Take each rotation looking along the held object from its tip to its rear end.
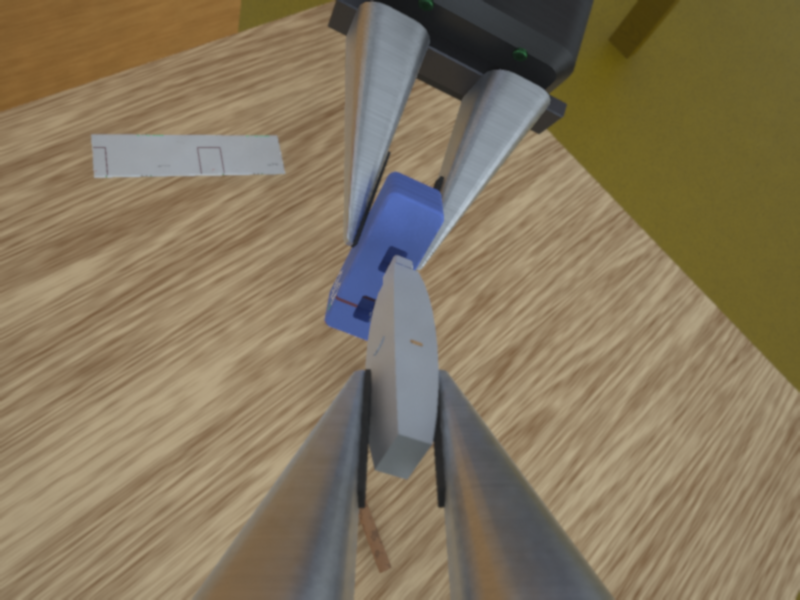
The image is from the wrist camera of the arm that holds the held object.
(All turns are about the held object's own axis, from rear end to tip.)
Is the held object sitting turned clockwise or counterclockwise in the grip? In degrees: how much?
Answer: Counterclockwise, 25°
